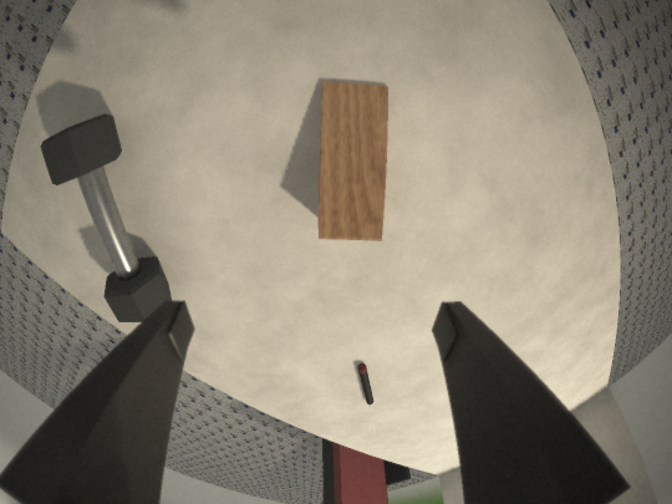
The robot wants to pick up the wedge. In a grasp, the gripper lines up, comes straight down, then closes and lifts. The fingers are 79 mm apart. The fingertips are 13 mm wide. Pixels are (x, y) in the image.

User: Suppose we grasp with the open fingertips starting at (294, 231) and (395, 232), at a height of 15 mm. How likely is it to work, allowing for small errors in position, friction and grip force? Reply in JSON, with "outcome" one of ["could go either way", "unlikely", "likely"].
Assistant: {"outcome": "likely"}
